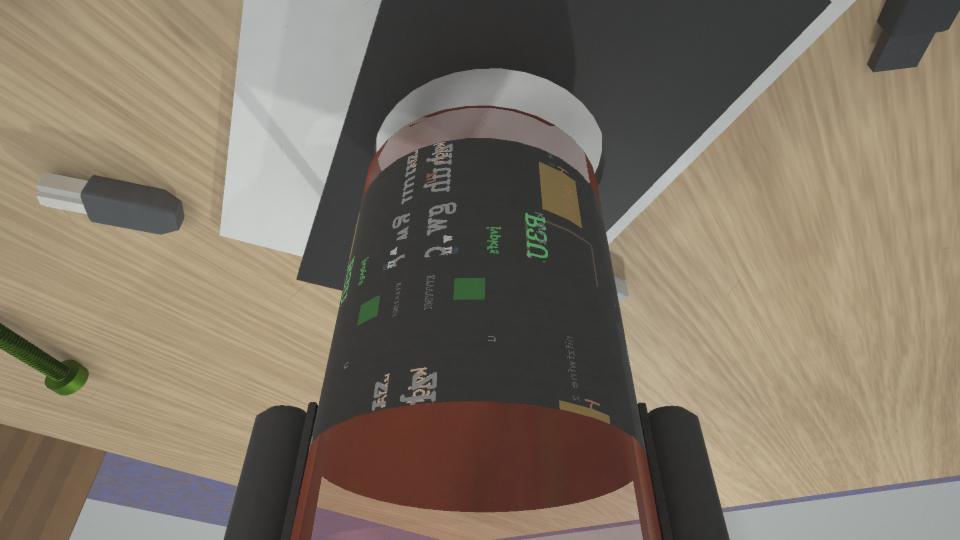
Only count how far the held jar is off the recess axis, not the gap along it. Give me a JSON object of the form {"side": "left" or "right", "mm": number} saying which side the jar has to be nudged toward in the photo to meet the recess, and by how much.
{"side": "right", "mm": 2.2}
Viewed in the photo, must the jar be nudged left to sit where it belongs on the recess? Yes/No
No
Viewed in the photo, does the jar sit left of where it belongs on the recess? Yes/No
Yes
